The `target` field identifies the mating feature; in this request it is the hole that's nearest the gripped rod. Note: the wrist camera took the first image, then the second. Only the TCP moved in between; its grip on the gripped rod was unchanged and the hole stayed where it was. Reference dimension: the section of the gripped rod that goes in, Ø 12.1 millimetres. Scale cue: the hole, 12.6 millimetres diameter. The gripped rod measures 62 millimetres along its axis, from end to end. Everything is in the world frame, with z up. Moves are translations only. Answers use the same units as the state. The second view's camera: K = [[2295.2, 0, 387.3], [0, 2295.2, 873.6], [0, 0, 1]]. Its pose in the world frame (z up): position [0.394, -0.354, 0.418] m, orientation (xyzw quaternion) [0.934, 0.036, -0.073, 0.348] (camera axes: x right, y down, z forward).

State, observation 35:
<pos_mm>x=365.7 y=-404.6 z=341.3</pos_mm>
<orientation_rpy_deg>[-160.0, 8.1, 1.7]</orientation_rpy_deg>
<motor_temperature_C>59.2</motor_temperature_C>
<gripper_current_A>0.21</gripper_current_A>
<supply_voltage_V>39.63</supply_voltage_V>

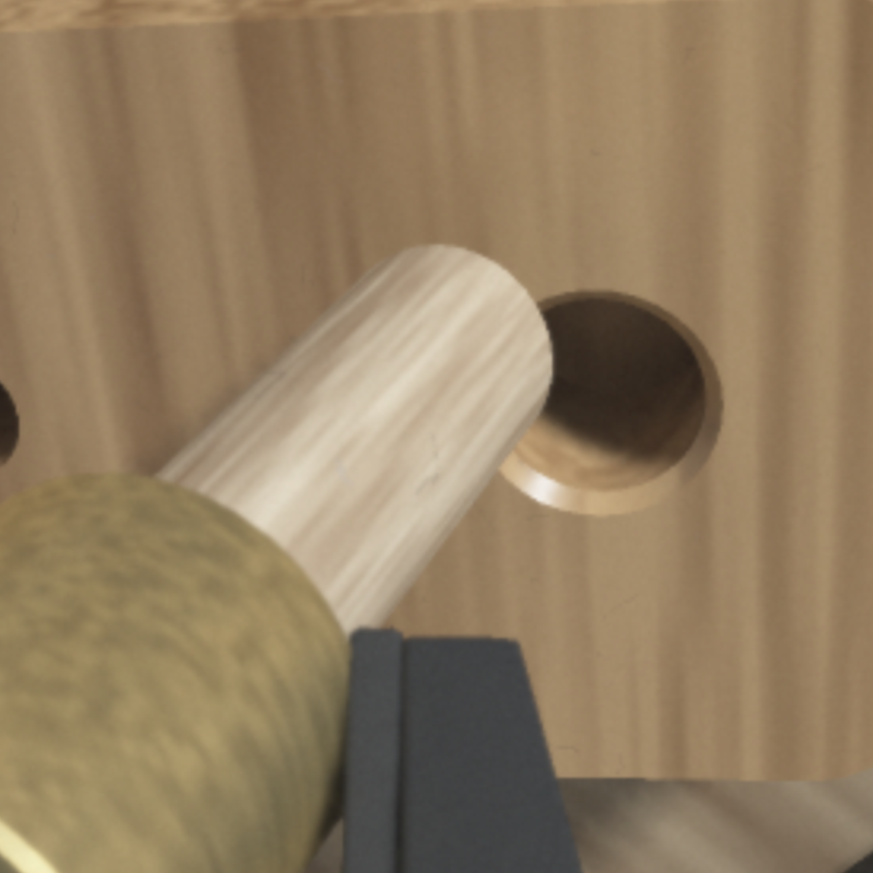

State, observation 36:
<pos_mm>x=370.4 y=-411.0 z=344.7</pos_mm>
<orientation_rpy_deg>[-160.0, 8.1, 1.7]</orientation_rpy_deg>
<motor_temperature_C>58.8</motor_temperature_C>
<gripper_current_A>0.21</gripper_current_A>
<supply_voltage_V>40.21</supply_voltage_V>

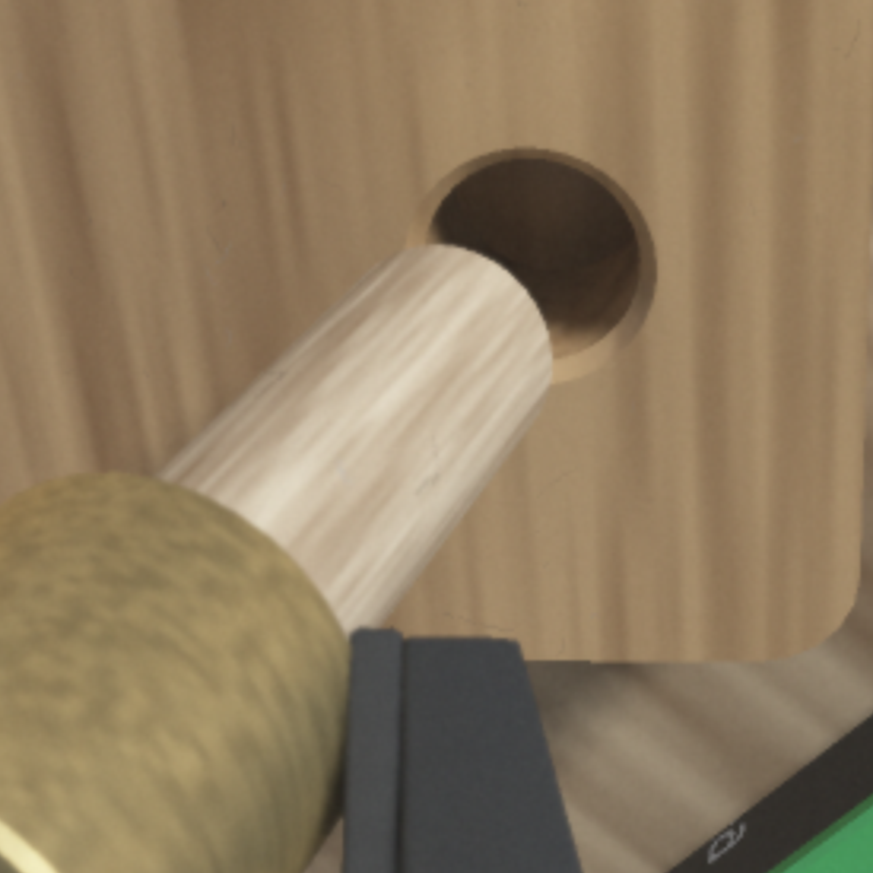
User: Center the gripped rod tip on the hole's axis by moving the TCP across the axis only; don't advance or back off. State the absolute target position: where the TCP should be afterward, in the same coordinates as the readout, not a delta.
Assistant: x=373.8 y=-410.9 z=344.7

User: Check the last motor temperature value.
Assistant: 58.8 C

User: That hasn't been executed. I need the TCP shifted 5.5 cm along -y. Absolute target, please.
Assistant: x=370.4 y=-466.0 z=344.7

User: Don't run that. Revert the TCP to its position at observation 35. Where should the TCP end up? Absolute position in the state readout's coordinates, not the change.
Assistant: x=365.7 y=-404.6 z=341.3
